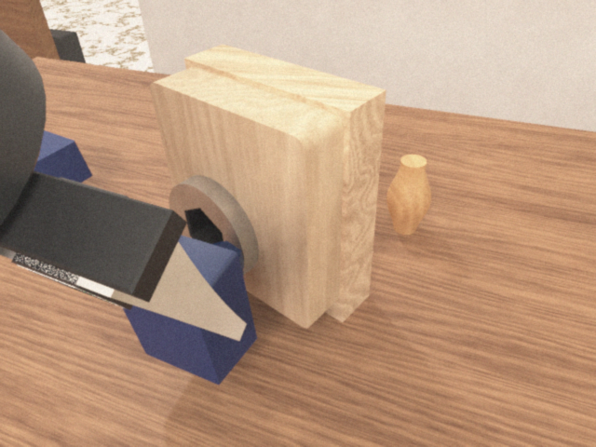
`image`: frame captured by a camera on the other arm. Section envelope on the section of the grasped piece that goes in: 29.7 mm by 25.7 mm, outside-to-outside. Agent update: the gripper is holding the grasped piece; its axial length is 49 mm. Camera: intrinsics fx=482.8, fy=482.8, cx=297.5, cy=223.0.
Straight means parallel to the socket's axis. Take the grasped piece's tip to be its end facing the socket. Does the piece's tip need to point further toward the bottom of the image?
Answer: Yes

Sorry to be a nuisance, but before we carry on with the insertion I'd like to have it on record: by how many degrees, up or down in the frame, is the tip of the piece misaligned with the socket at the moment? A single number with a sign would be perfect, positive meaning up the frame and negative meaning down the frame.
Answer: +14°

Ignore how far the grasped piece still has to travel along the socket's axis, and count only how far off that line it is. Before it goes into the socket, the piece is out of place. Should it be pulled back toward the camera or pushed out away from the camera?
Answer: Pushed out

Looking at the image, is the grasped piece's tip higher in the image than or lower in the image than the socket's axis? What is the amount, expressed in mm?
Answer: lower, 14 mm

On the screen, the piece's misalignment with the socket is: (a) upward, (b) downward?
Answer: (b) downward

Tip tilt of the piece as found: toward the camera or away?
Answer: As found, the tip is tilted 7° away from the camera.
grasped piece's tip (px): (230, 252)
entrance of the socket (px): (205, 234)
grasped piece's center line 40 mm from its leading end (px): (179, 317)
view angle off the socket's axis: 64°
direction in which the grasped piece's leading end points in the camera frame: [0.43, -0.63, 0.65]
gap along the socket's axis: 2 mm
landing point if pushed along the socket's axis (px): (233, 250)
